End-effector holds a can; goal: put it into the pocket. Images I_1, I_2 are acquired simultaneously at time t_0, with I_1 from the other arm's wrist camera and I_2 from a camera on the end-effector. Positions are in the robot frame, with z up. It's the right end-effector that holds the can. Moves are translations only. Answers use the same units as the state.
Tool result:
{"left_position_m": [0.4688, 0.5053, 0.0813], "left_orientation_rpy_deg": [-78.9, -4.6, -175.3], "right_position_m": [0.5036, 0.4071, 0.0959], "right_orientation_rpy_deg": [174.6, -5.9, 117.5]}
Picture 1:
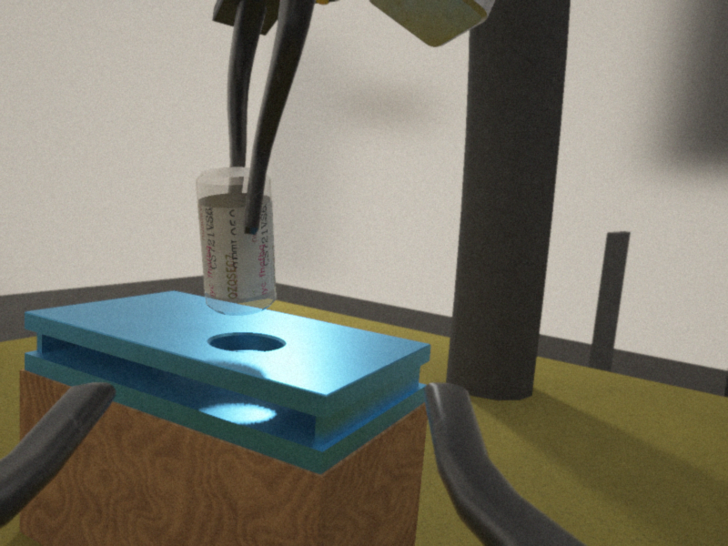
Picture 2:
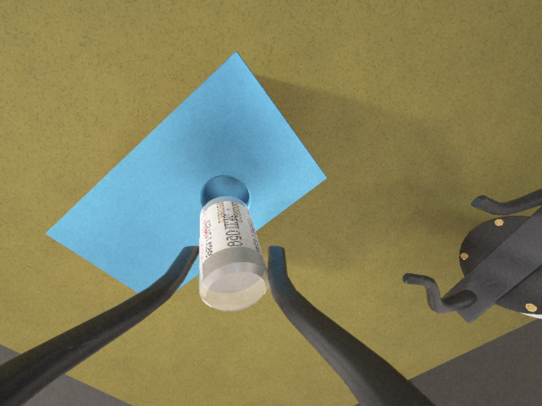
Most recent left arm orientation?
[-78.9, -4.6, -175.3]
